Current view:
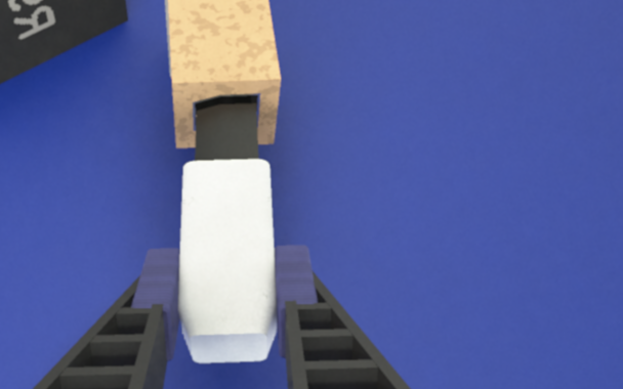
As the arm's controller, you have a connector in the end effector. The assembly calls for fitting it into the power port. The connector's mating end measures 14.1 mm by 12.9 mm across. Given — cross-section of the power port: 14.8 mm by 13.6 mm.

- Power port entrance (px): (226, 115)
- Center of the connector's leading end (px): (227, 122)
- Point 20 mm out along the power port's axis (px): (232, 182)
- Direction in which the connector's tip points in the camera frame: [-0.04, -0.80, 0.59]
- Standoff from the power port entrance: 2.3 mm
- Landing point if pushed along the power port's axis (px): (226, 115)
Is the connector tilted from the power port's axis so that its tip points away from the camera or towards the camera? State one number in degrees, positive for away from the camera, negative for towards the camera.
3
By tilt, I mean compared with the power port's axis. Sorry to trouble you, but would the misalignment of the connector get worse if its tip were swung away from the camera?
Yes
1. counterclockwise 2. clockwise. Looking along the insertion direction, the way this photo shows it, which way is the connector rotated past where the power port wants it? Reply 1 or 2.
1
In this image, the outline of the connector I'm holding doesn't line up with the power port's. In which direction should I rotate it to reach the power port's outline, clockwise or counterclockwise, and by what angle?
Clockwise, 3°.
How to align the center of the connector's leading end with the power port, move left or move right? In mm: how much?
0.1 mm left
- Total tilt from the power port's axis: 5°
